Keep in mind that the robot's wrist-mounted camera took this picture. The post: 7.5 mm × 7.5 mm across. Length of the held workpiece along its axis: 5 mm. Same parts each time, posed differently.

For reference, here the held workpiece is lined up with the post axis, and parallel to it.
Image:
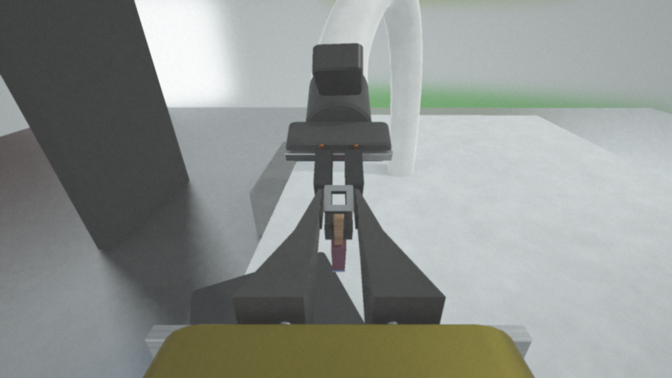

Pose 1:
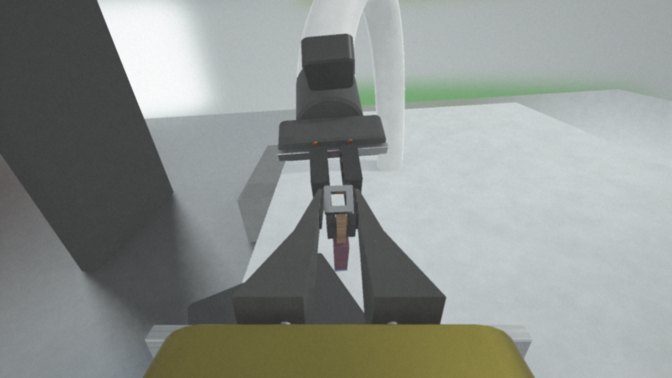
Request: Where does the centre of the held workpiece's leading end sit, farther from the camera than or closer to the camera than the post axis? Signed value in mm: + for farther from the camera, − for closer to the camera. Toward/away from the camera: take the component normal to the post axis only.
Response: 1.0

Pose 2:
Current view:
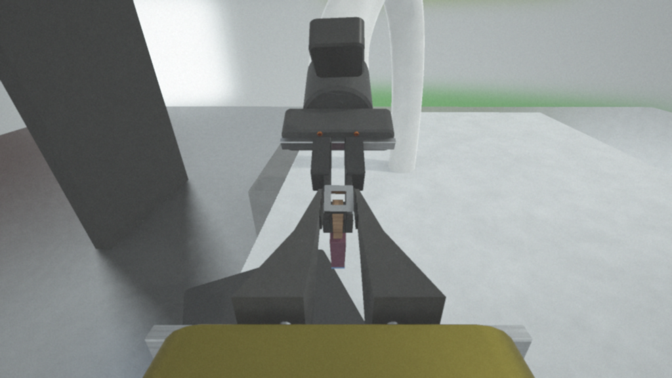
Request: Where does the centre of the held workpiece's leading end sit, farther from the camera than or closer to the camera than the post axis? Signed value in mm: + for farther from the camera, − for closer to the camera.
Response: 1.6

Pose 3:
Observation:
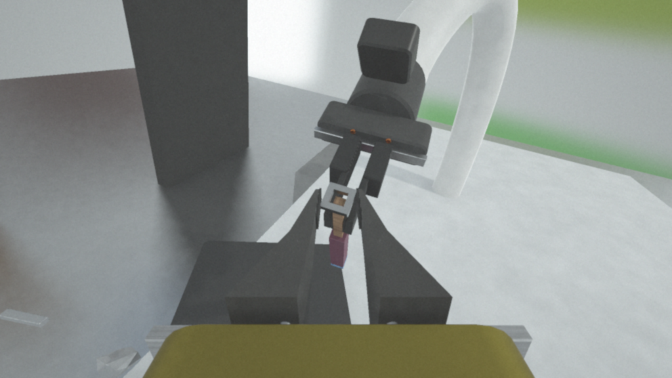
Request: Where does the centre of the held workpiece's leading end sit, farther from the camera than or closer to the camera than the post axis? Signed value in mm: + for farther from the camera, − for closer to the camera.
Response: 0.1

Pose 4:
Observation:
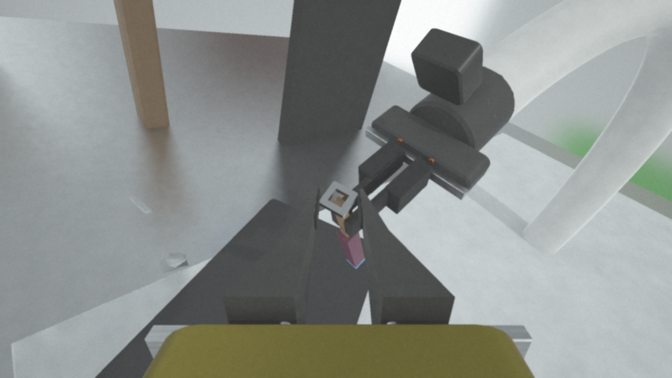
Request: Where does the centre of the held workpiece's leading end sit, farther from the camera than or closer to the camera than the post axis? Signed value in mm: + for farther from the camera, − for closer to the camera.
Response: -2.2
